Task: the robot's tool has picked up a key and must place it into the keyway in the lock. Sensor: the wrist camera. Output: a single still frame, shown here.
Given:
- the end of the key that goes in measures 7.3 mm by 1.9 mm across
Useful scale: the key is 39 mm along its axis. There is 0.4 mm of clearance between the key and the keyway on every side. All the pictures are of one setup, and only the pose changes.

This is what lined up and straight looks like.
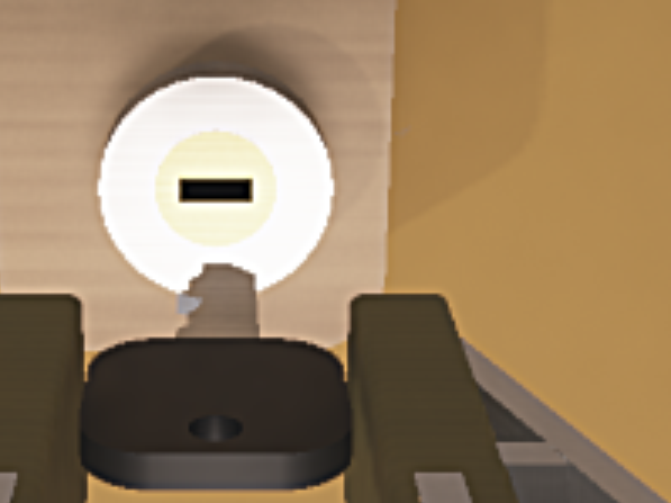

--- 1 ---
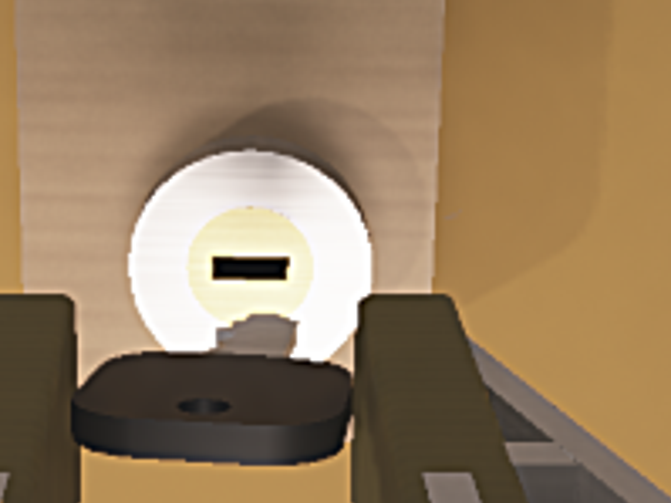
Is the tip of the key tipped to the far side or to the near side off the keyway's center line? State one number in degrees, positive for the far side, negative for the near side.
6.6
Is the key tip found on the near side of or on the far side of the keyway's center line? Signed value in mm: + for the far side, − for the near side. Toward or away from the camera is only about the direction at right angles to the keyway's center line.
0.3
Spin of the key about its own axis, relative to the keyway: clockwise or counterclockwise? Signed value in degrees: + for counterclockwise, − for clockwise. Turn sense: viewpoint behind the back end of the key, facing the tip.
0.2
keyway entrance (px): x=250, y=268
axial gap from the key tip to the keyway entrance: 15.2 mm

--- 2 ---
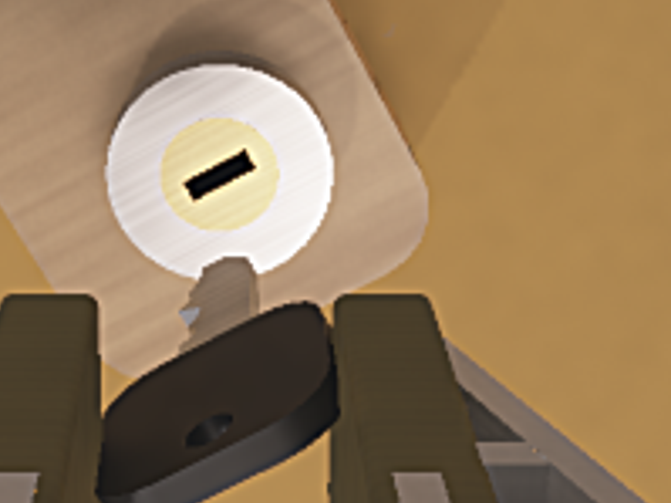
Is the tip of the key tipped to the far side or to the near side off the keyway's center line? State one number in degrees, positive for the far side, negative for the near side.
-0.2
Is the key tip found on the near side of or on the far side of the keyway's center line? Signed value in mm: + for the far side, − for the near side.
0.1
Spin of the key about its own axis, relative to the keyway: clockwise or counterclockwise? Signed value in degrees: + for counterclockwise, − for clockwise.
0.0
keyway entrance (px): x=219, y=175
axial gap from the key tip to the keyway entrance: 28.6 mm

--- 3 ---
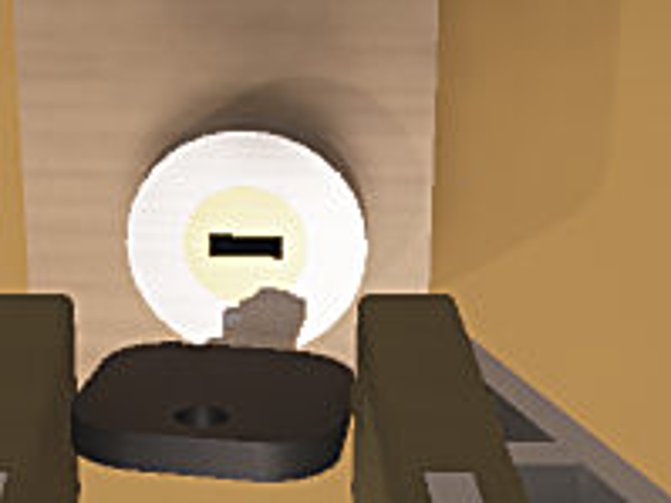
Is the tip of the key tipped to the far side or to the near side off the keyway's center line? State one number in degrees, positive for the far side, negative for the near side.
4.8
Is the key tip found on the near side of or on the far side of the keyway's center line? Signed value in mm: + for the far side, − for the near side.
-2.4
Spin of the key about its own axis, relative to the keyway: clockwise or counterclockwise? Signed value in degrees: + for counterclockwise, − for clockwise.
-0.7
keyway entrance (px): x=245, y=246
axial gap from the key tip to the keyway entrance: 17.2 mm

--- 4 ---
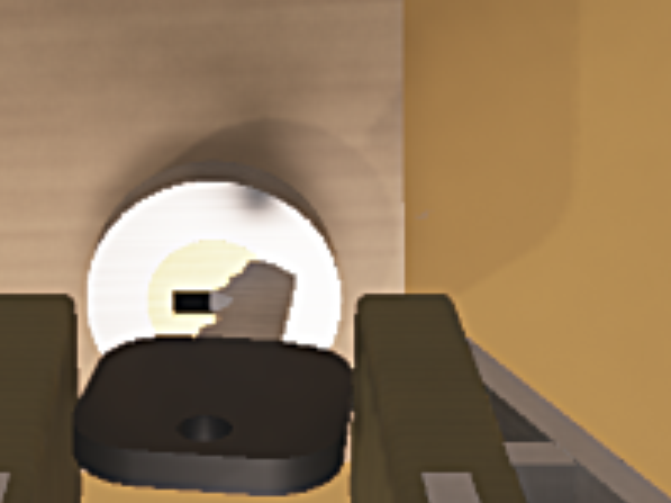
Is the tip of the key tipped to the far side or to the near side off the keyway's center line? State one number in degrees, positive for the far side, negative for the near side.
-0.5
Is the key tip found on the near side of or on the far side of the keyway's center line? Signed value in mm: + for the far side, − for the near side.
-6.2
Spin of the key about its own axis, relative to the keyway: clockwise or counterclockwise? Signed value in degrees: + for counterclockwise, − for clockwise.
-2.7
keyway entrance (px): x=213, y=302
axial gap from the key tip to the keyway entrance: 6.6 mm

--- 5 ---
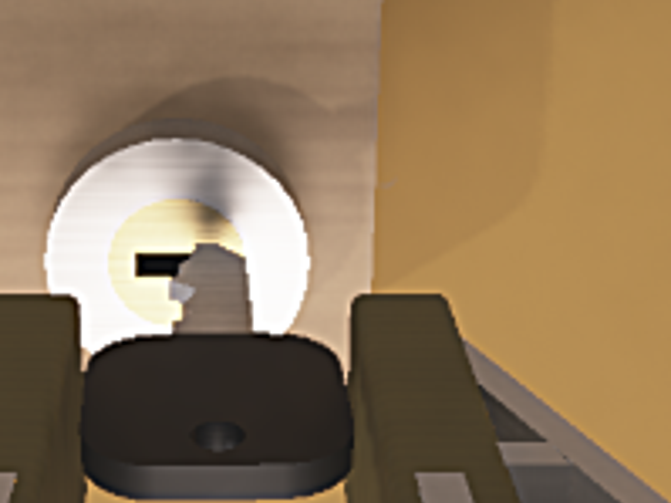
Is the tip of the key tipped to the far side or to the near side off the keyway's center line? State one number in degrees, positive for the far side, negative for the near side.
-3.0
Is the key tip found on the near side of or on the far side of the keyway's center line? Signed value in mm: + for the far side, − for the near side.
-2.4
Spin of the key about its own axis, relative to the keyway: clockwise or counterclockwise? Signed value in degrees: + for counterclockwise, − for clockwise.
0.0
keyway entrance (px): x=177, y=264
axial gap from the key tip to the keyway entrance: 2.9 mm

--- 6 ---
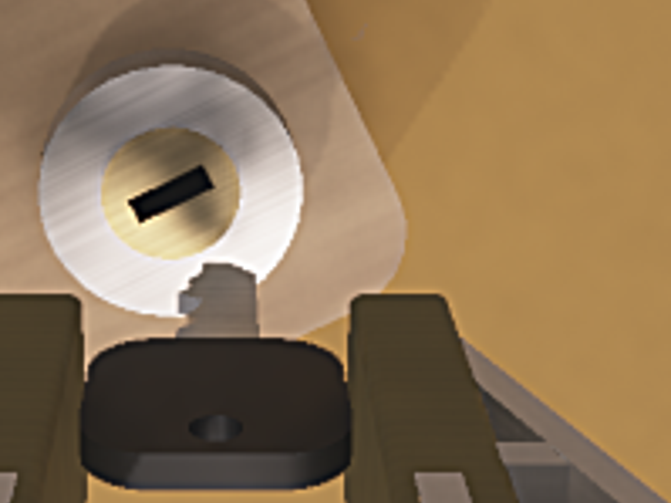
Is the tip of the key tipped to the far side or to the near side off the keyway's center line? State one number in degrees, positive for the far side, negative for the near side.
0.6
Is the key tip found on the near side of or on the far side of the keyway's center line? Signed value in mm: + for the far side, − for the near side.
6.4
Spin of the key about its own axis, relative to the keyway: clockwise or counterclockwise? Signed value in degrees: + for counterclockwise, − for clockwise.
-26.1
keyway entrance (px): x=170, y=194
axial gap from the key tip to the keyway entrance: 4.7 mm

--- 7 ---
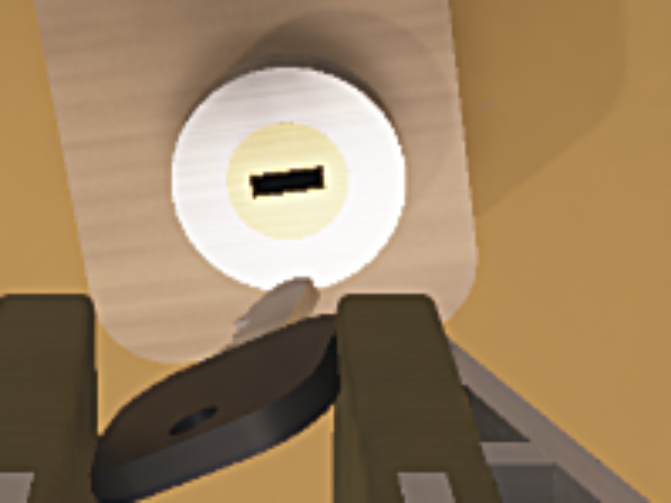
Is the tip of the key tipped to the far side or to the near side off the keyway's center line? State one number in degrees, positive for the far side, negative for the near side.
1.8
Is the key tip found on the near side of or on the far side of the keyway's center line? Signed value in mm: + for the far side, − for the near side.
3.3
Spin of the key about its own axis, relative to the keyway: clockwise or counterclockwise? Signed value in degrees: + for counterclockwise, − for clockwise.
18.7
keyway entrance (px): x=287, y=181
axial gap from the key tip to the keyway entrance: 23.8 mm
